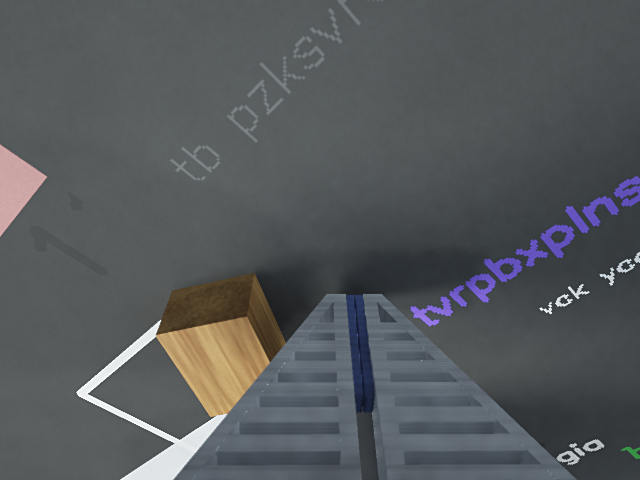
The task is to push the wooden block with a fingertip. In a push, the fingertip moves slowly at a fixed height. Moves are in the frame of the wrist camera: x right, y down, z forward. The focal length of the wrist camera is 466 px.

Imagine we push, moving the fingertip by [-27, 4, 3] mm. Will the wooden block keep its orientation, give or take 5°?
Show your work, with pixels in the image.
The push goes from [353, 302] to [251, 317].
In the image, it goes mostly left.
The center of mass is at [231, 347]. Projected to the push's height, it's at [233, 337].
The push's line passes above the center of mass.
Pushing left, above the center of mass, turns it counterclockwise.
Answer: No
